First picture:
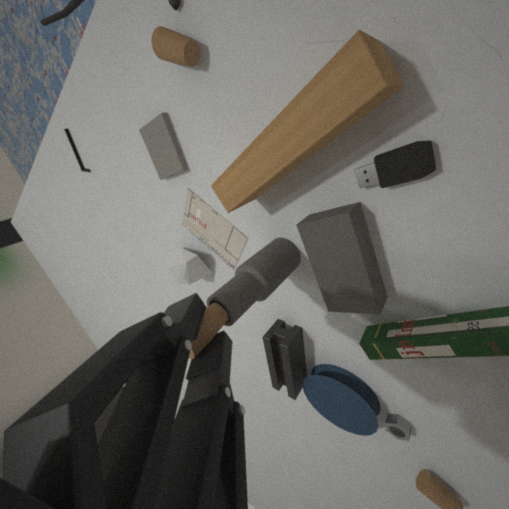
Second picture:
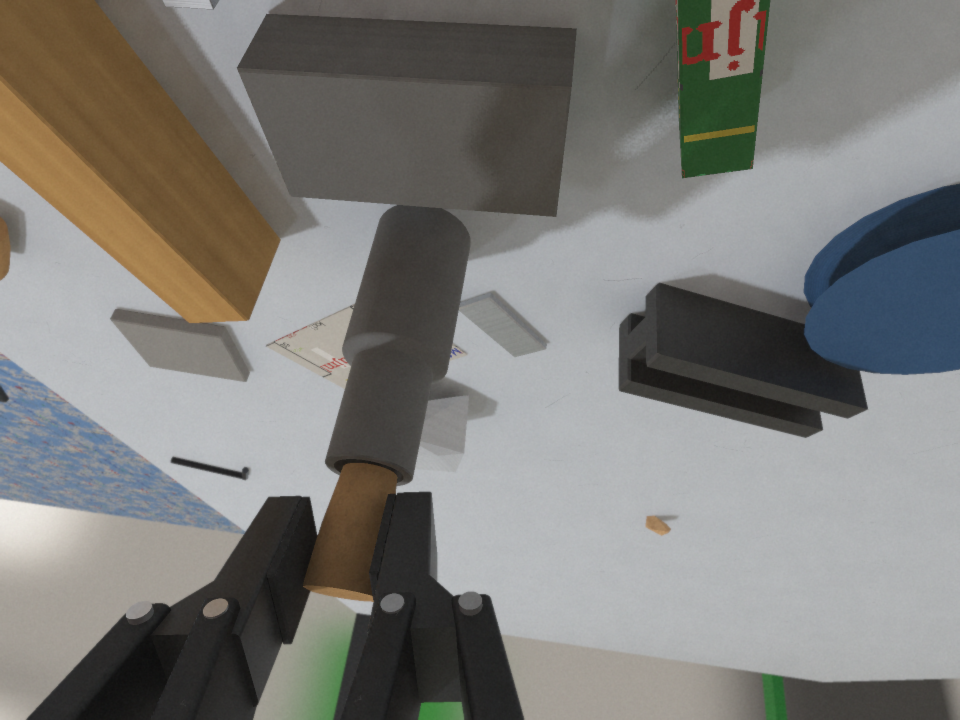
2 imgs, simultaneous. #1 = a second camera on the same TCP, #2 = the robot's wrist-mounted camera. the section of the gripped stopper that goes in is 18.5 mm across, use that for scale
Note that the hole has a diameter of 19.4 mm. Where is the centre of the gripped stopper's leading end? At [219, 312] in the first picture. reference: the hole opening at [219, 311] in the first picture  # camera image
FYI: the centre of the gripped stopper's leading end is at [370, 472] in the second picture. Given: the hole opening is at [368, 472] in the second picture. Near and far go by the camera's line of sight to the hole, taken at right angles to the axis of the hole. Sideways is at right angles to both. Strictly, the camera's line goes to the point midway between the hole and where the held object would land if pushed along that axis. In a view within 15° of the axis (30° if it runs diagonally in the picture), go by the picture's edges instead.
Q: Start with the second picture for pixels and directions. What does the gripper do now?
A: It's lined up and straight, so guide it straight in.
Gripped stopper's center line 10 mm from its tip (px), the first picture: [208, 322]
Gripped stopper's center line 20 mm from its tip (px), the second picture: [352, 546]
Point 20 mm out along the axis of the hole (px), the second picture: [351, 546]
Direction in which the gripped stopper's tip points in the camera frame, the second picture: [0.13, -0.86, 0.49]
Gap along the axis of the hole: 0.02 cm
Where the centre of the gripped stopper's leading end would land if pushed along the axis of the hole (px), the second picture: [370, 472]
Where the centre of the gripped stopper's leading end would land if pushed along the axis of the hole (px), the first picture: [219, 312]
